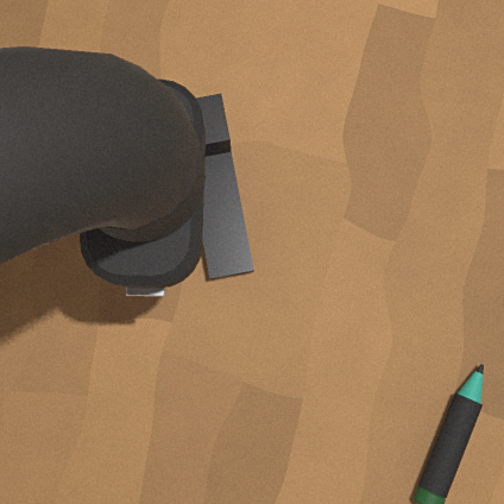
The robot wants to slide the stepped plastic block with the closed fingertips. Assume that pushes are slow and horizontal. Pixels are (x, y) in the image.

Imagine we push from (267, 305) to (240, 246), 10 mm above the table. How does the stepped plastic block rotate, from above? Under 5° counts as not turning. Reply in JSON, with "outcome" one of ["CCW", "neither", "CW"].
{"outcome": "neither"}
